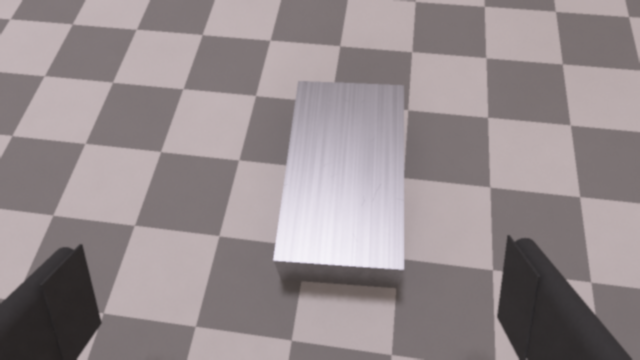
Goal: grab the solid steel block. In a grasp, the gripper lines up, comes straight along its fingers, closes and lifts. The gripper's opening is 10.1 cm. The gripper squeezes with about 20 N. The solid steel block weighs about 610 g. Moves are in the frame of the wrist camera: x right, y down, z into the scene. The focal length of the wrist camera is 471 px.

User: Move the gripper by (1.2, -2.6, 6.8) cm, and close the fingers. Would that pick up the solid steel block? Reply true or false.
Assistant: true

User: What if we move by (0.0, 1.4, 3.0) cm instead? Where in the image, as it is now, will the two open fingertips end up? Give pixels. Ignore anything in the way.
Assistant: (139, 307) and (463, 301)
